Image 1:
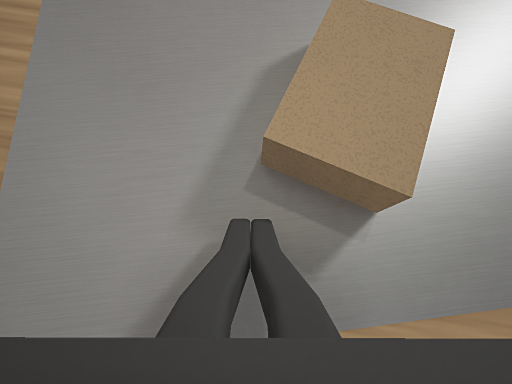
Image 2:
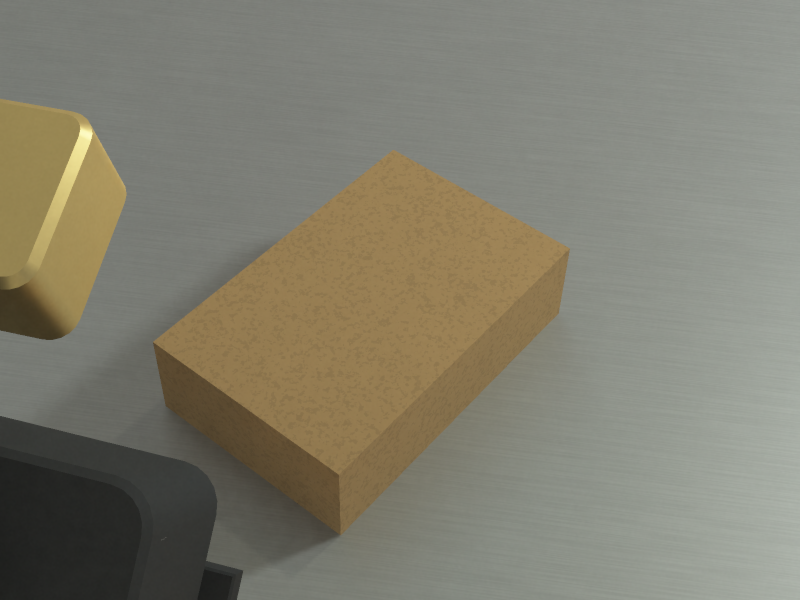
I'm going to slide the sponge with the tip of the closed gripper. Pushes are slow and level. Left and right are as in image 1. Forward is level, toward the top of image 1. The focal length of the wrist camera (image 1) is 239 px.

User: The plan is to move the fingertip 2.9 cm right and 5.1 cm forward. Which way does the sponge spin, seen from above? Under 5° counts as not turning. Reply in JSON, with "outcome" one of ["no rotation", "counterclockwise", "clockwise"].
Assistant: {"outcome": "clockwise"}
